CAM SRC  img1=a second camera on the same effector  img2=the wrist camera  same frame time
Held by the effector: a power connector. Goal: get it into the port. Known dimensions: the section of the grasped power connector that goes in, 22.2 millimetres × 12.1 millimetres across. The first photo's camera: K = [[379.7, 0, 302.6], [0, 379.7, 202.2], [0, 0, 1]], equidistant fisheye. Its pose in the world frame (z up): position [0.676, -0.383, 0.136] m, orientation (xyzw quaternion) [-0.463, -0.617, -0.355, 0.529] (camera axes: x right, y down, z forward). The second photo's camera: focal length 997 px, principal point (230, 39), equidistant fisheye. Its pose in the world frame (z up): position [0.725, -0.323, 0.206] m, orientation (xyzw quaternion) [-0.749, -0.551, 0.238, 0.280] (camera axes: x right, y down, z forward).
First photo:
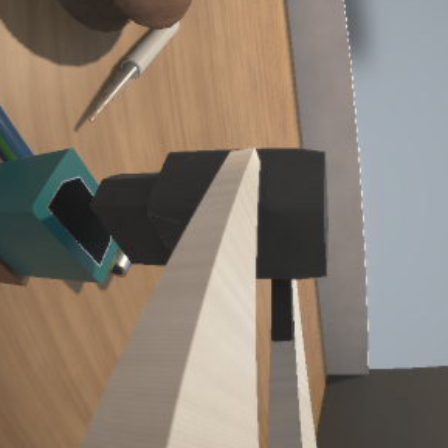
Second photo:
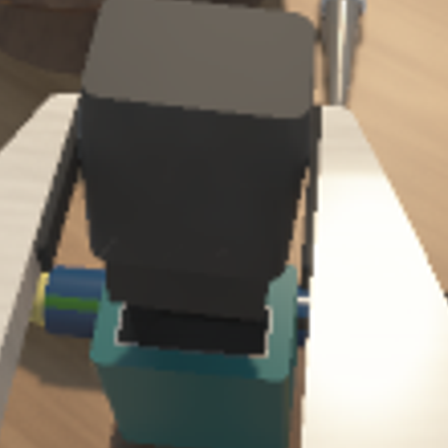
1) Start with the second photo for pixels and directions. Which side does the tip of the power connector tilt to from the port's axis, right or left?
left
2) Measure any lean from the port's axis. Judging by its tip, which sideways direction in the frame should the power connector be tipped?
Right
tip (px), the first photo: (119, 216)
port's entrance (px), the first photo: (85, 218)
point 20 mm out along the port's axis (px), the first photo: (148, 215)
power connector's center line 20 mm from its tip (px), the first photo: (197, 217)
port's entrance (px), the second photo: (195, 313)
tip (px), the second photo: (190, 276)
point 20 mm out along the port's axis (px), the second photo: (184, 247)
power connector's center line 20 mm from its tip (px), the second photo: (194, 199)
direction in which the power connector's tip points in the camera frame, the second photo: [-0.06, 0.69, 0.72]
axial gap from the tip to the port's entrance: 11.4 mm
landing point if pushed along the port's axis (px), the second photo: (196, 312)
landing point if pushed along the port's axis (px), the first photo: (85, 217)
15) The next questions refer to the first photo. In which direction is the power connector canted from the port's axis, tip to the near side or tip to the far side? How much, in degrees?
5° to the near side
